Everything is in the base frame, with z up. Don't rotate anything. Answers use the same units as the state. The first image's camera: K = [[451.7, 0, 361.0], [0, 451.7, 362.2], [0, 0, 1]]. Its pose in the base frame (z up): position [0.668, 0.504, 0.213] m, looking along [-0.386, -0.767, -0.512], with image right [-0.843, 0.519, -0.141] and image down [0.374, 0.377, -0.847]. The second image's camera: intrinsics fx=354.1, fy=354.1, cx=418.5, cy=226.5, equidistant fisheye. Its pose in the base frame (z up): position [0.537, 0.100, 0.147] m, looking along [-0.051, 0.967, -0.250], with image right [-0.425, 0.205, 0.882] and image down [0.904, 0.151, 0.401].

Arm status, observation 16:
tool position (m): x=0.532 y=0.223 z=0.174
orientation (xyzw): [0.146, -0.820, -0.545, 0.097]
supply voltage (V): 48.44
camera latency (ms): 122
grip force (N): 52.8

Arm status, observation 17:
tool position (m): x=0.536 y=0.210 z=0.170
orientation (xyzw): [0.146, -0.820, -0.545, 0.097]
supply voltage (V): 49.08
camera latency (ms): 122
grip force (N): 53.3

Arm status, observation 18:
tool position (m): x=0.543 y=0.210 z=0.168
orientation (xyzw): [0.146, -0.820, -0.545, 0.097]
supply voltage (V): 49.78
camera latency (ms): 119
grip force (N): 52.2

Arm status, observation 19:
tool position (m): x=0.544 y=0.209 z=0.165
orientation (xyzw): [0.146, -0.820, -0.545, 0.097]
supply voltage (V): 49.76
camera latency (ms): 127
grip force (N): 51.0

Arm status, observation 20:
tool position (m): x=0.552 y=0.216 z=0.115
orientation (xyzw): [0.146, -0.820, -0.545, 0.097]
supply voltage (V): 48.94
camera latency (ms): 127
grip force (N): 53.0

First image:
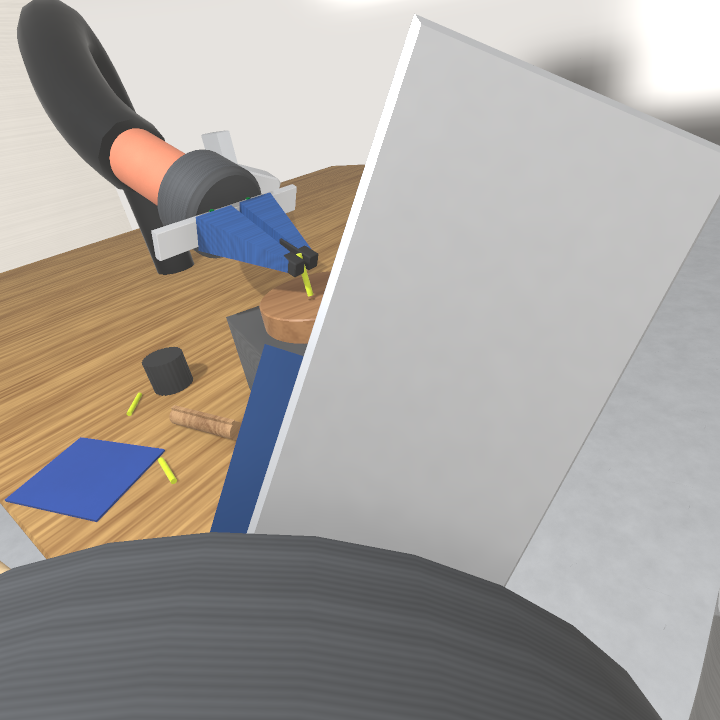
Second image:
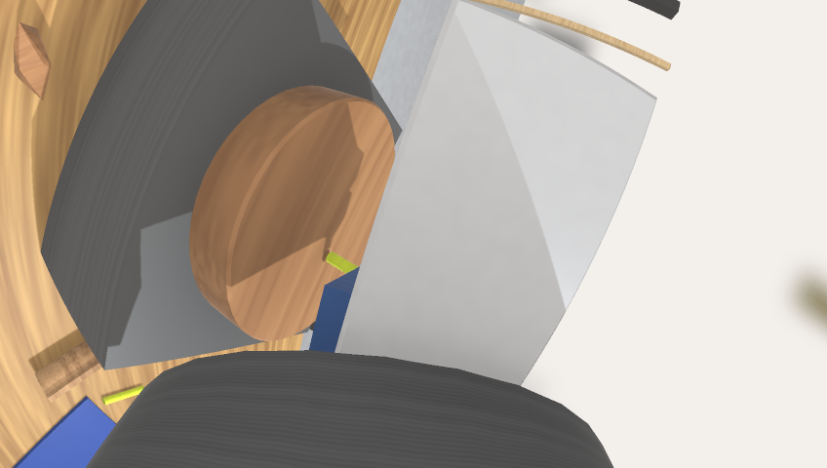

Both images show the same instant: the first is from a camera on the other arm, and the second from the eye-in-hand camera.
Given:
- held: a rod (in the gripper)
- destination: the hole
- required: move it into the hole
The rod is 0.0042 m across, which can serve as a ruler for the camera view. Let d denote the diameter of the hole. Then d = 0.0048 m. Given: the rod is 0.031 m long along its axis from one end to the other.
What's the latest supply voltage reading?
48.94 V
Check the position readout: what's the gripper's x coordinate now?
0.552 m
